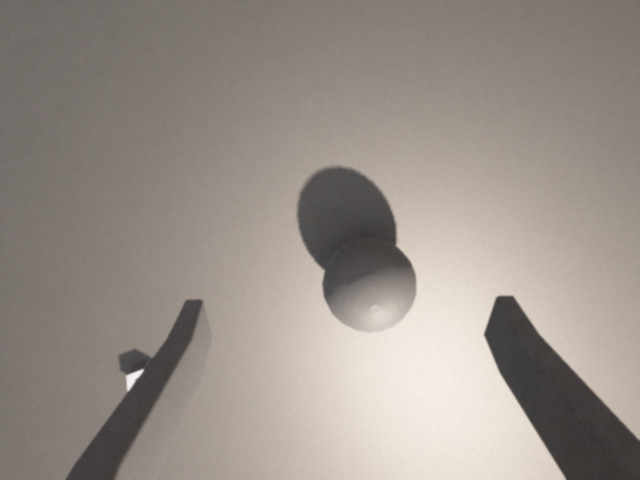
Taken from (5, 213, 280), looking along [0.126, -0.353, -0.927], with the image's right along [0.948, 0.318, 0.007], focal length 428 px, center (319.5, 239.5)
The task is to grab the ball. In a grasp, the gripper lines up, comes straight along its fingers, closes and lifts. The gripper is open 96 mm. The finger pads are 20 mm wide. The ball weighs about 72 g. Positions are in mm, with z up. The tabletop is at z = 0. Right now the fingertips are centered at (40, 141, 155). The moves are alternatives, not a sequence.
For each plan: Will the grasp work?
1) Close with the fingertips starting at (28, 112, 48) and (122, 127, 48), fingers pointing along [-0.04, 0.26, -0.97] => No
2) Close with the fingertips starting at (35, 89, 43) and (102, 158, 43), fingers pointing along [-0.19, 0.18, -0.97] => No
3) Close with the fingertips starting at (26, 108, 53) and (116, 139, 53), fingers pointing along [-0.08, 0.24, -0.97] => No
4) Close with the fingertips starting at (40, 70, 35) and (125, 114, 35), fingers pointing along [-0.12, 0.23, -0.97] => Yes
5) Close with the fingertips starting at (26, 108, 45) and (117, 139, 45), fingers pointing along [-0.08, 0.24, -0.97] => No
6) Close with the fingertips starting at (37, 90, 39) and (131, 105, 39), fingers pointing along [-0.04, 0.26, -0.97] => Yes
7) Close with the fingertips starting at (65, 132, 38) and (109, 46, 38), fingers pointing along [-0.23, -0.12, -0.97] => Yes
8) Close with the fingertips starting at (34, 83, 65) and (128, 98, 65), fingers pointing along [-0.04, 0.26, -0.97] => No
